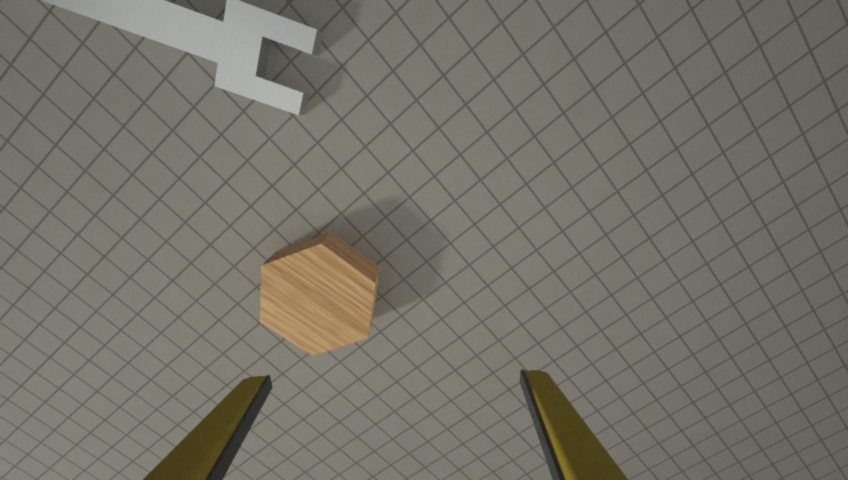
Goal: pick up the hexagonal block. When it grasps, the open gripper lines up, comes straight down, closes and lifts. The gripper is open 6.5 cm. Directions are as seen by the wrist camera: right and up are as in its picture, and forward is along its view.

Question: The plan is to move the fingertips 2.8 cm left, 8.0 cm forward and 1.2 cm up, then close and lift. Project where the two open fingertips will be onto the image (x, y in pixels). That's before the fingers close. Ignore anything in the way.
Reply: (280, 292) and (417, 289)

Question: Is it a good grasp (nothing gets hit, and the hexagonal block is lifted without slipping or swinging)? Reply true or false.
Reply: false

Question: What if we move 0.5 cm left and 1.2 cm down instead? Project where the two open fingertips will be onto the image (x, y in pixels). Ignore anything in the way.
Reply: (251, 428) and (498, 423)

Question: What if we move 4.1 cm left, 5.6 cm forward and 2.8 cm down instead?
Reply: (227, 399) and (385, 396)
